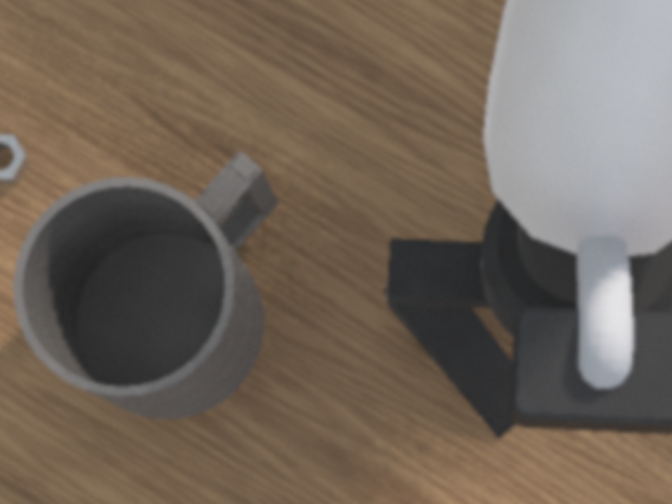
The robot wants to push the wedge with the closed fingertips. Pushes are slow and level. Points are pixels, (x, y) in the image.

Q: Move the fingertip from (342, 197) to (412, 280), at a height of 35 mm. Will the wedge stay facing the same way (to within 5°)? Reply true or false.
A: true
